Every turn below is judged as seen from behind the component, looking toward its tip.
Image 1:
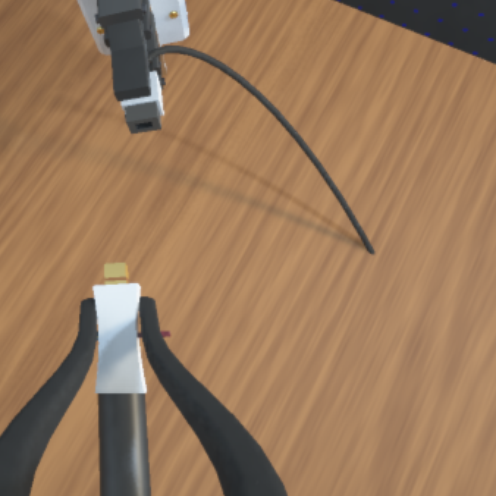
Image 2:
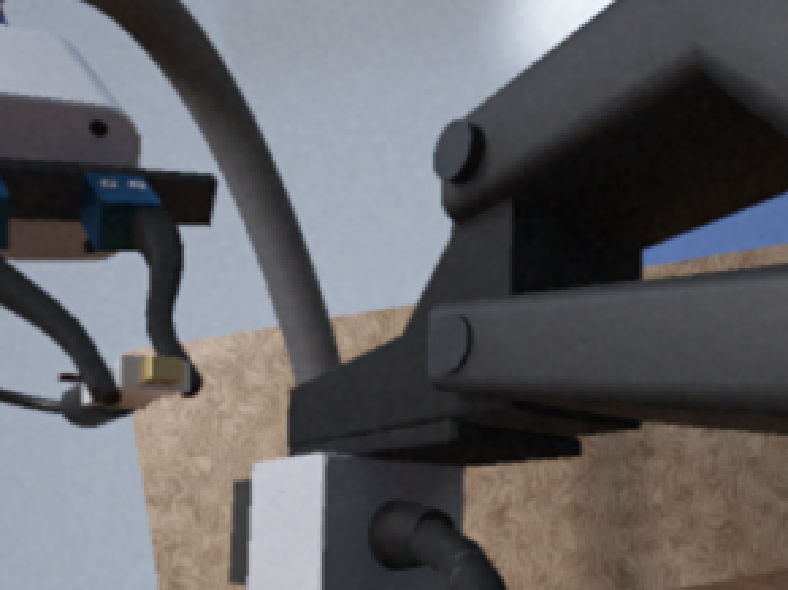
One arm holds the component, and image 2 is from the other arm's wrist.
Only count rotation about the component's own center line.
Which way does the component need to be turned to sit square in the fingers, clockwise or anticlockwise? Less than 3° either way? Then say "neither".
clockwise
